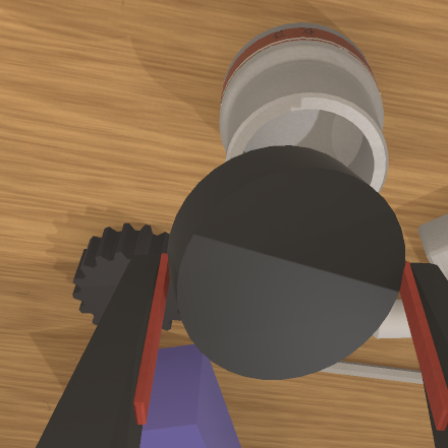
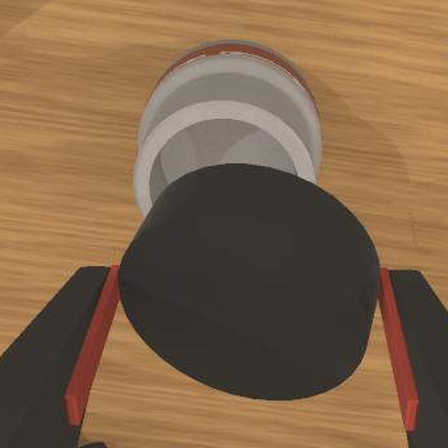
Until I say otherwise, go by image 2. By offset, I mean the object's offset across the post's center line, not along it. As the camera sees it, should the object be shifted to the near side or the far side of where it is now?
the far side

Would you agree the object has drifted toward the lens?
Yes

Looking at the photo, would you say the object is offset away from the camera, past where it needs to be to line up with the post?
No

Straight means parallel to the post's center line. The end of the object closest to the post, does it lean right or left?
It leans right.

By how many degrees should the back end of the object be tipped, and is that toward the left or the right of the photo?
13°, toward the right.

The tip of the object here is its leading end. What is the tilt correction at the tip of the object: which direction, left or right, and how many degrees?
Left, 13°

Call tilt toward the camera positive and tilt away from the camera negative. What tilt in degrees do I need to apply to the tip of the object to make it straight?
-14°

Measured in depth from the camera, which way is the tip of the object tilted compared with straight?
Toward the camera

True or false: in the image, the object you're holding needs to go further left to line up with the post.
True
